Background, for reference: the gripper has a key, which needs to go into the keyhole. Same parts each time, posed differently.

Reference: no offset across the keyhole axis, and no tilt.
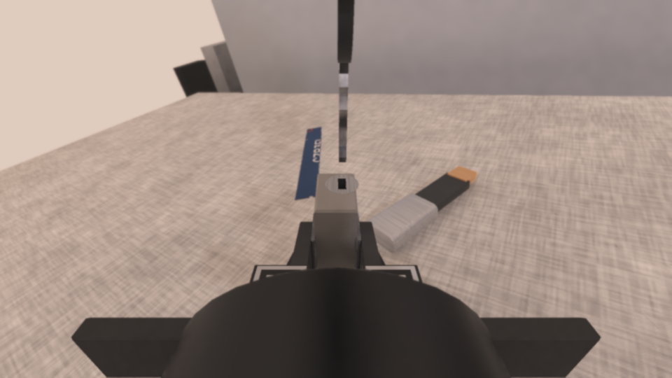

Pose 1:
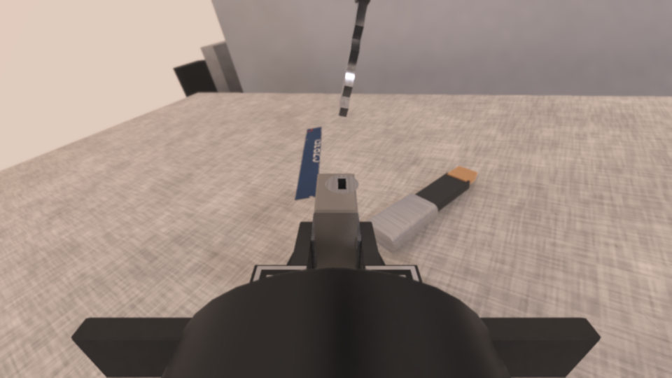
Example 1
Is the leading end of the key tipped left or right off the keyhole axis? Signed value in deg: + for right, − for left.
-10
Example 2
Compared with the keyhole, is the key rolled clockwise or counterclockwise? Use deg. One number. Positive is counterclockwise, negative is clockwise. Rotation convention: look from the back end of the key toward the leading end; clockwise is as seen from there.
2
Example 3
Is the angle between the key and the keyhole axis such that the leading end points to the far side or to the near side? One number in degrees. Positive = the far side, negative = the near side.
-14
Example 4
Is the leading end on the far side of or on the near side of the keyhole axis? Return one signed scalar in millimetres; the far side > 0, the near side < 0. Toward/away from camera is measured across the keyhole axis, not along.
4.1
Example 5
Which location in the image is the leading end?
(342, 115)
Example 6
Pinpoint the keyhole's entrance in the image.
(342, 183)

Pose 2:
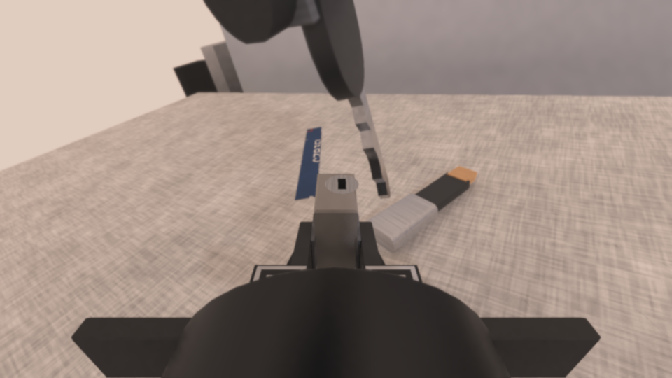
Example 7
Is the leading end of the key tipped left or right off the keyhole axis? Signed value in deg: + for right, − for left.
17
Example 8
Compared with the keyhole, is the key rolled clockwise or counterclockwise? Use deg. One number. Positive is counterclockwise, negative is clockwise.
-11
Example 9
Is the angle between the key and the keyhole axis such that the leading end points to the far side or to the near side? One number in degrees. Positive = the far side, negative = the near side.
9
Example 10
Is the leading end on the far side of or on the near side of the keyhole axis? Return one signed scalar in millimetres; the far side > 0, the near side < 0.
-21.8
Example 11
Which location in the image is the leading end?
(385, 195)
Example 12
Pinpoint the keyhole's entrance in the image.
(342, 183)

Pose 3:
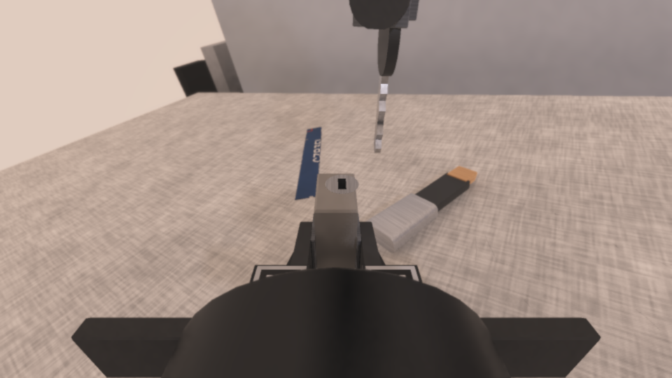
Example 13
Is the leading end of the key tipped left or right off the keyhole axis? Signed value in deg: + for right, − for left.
0
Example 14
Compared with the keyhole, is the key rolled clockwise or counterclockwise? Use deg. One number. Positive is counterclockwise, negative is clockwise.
0
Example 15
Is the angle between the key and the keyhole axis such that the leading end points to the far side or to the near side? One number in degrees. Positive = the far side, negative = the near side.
0
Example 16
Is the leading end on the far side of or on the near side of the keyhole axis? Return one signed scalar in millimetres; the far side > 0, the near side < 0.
27.3
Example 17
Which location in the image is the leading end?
(377, 151)
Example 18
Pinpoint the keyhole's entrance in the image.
(342, 183)

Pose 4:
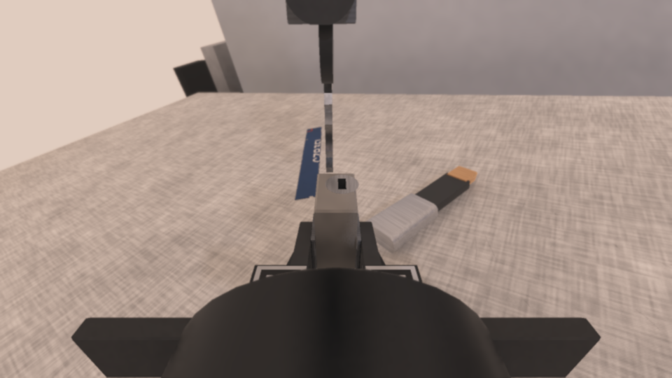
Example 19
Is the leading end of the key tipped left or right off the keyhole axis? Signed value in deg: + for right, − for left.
0
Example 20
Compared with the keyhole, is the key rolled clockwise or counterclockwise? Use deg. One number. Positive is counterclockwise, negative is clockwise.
0
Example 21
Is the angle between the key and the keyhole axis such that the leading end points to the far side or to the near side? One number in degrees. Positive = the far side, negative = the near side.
-4
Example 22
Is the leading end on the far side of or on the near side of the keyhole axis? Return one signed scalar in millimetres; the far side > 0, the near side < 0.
5.8
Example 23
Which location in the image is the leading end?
(329, 171)
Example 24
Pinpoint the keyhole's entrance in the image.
(342, 183)

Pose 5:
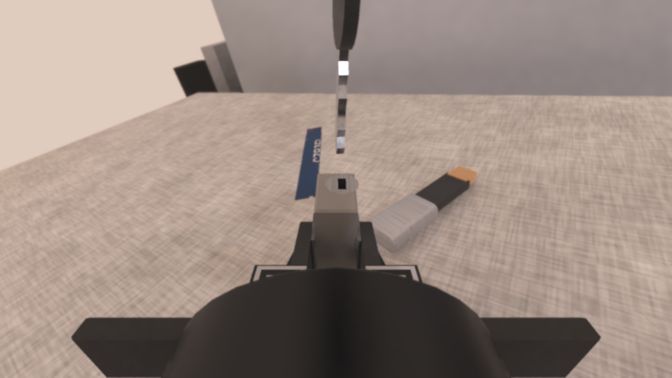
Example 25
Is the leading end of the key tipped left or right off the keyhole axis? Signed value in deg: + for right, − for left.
-1
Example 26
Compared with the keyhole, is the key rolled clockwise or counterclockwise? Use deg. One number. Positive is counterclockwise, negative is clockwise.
7
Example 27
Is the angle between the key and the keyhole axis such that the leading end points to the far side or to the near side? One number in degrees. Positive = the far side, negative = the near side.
-2
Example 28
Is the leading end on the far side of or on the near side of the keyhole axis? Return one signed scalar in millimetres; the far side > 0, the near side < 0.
0.8
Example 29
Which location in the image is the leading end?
(339, 152)
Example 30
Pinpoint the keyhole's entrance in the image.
(342, 183)
